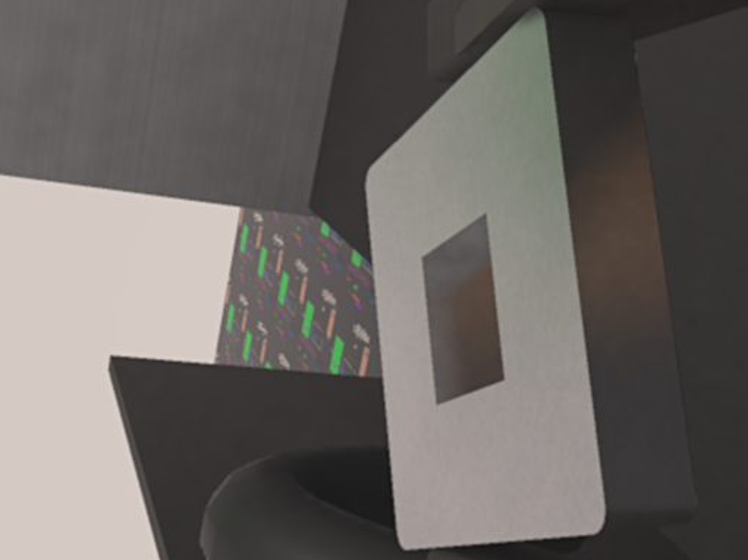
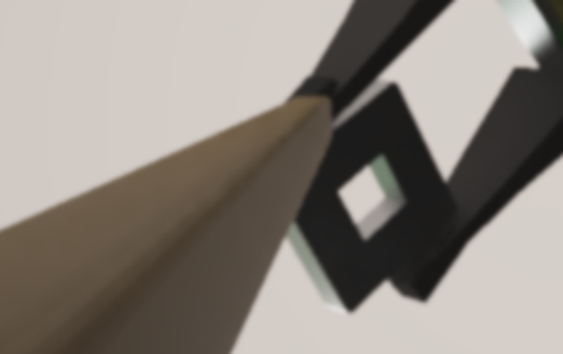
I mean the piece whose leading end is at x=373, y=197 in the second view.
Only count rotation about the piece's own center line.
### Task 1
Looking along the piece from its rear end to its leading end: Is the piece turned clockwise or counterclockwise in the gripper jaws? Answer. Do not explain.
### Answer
Counterclockwise
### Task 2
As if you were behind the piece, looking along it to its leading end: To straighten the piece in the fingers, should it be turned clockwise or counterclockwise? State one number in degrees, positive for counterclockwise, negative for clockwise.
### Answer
-11.6
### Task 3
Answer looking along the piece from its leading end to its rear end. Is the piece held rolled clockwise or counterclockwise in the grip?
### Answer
Clockwise
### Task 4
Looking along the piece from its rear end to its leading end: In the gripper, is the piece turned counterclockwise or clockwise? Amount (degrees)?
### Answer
11.6 deg counterclockwise
